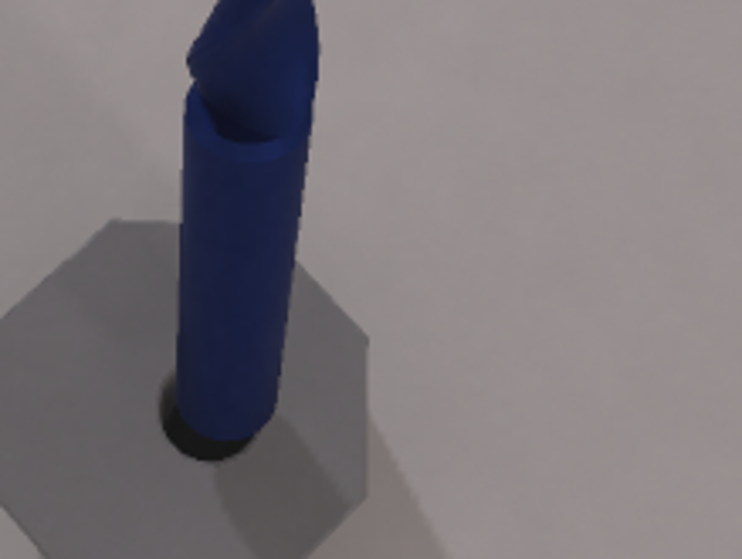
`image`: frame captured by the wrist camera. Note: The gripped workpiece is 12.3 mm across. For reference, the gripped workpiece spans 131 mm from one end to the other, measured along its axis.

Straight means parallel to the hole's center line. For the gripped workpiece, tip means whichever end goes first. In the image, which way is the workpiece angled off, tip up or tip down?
Tip down
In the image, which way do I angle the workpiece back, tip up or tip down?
Tip up
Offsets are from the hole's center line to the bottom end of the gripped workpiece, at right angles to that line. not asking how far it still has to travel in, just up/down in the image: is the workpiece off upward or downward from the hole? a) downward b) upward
b
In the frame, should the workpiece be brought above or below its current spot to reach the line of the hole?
Below
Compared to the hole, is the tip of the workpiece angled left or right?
Left.
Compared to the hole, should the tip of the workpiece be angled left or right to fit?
Right.
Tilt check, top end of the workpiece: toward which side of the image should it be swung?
Left
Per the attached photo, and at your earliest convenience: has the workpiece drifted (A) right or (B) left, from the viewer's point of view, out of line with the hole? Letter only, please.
A
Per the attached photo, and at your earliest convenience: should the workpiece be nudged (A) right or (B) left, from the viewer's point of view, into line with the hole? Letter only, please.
B
